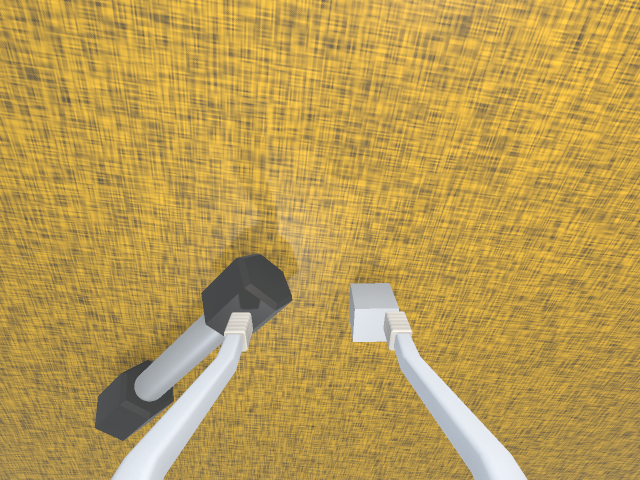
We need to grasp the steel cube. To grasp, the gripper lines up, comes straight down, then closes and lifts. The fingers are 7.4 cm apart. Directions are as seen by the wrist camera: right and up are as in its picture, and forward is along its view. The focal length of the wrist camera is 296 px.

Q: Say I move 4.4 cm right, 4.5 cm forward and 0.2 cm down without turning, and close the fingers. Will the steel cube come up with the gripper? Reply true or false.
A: true

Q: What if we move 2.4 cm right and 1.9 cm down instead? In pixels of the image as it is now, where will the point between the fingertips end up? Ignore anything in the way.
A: [361, 354]

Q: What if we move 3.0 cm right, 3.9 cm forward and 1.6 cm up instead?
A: [361, 283]

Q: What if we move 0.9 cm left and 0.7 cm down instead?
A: [301, 333]

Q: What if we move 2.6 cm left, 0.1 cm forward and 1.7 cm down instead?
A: [272, 350]

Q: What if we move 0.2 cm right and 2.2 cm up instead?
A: [321, 281]

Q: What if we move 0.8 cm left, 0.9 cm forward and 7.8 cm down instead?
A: [305, 448]

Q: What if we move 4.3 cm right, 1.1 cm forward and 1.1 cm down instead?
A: [390, 334]
